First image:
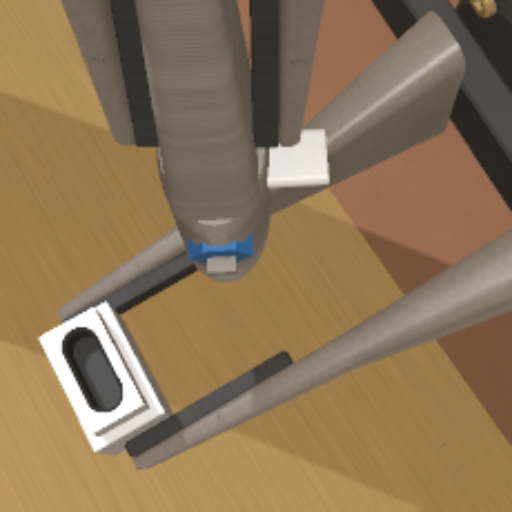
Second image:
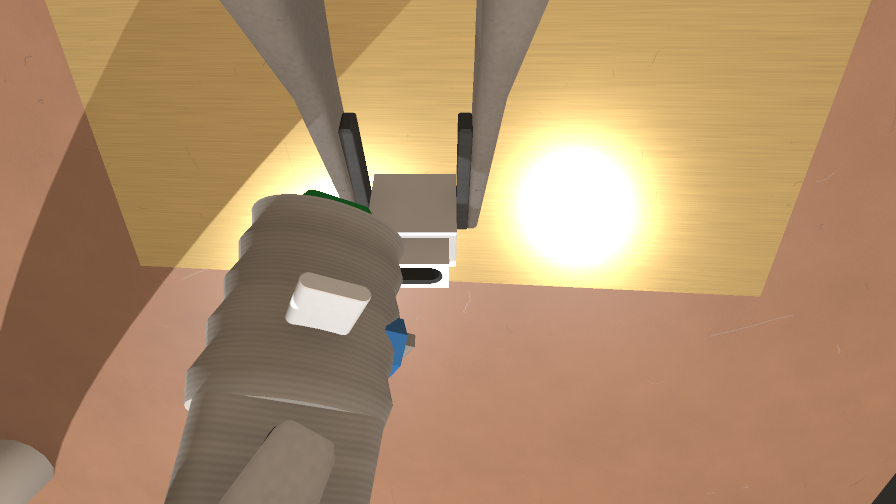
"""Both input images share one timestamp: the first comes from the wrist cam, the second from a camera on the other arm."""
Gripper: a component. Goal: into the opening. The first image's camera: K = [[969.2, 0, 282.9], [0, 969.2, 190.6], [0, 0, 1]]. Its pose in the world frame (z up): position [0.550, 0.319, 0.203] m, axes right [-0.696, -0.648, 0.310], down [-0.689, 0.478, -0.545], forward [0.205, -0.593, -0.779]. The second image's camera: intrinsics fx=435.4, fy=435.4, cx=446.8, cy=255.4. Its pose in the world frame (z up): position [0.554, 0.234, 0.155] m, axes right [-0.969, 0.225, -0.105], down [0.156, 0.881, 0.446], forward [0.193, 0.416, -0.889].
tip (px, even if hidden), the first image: (225, 215)
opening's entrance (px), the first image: (92, 369)
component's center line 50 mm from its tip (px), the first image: (196, 55)
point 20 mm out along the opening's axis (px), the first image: (60, 349)
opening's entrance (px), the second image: (410, 276)
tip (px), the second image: (338, 204)
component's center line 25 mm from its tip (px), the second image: (301, 371)
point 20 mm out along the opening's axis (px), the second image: (404, 373)
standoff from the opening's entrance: 5.9 mm
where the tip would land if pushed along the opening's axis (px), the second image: (344, 176)
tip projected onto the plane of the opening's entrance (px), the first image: (227, 227)

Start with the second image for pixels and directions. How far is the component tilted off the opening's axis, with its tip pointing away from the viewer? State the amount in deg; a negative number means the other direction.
0

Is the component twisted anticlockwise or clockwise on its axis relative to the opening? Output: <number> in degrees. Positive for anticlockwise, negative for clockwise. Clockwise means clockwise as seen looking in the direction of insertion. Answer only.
-26

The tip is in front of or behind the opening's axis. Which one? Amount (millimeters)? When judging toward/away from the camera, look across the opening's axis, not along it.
in front, 22.9 mm

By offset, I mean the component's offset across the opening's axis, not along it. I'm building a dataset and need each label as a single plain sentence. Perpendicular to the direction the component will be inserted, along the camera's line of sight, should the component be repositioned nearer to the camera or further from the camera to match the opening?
It should be repositioned further from the camera.

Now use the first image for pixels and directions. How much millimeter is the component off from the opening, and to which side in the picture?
17.7 mm to the right

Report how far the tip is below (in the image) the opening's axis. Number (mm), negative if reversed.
-19.6

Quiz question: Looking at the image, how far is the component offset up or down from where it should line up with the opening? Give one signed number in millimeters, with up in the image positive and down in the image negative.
+19.6 mm
